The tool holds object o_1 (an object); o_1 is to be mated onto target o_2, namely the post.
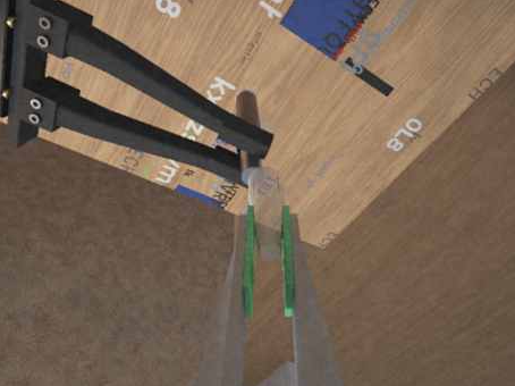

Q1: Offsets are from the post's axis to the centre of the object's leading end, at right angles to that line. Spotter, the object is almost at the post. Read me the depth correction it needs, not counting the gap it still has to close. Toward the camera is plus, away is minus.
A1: -3.4 mm
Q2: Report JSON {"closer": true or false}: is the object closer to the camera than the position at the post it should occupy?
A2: {"closer": true}
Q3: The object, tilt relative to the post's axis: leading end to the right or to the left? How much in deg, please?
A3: right, 2°
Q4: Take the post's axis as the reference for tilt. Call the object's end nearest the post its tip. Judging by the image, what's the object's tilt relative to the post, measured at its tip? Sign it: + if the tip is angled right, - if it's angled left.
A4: 2°
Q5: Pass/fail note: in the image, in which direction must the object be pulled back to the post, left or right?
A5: Left
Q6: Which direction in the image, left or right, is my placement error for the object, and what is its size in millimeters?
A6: Right, 5.6 mm
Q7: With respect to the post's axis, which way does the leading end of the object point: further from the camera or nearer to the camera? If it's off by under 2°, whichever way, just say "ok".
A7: ok
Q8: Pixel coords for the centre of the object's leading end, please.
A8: (265,180)
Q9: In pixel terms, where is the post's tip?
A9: (252,176)
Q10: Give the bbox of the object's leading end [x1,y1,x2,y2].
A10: [248, 166, 282, 194]
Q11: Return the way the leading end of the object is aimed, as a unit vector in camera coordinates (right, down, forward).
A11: [-0.09, -0.54, 0.84]
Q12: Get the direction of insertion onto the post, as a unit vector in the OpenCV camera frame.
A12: [-0.13, -0.56, 0.82]
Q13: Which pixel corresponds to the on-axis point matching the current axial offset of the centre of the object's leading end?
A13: (253,188)
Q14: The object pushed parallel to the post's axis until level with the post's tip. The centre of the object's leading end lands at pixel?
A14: (264,169)
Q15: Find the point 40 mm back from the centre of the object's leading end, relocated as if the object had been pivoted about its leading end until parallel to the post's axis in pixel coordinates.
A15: (274,243)
